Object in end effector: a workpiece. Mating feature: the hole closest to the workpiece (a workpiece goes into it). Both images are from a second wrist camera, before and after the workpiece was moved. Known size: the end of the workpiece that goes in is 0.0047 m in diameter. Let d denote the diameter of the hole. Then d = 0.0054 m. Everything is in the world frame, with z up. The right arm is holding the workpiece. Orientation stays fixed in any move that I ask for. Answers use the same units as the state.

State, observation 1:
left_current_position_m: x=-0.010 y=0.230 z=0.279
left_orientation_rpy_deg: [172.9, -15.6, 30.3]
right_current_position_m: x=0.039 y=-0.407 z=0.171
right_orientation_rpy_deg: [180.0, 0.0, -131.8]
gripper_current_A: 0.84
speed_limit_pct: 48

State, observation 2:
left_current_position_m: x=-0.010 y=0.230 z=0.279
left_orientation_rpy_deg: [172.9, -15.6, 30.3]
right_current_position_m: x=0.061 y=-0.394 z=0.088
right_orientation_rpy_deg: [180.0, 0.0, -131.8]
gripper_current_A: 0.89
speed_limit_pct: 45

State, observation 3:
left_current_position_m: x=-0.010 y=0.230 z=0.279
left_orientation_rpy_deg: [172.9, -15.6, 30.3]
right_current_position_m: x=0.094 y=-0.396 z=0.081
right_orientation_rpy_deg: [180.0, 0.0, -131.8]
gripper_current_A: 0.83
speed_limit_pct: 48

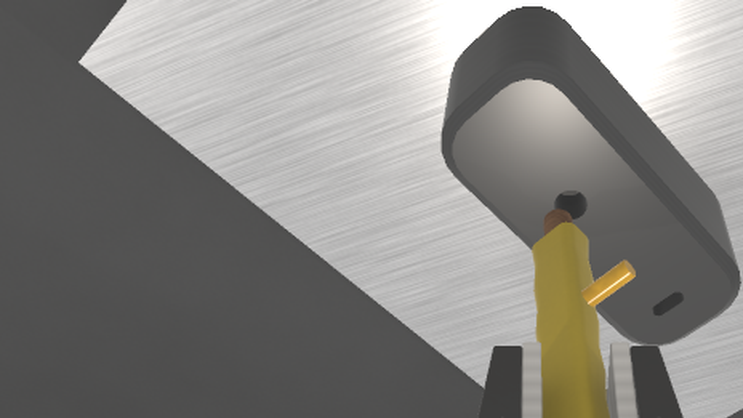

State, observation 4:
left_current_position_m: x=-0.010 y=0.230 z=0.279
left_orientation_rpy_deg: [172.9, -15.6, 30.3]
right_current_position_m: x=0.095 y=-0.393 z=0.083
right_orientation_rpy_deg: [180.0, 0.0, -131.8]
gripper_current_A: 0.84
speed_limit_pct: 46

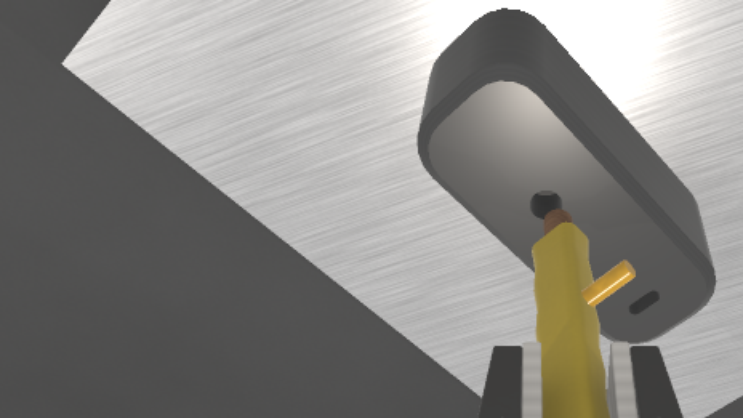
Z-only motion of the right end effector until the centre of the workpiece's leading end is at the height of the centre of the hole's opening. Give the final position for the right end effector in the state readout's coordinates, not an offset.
x=0.095 y=-0.393 z=0.081
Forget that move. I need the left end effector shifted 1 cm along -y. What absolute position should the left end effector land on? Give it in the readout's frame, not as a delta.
x=-0.010 y=0.220 z=0.279
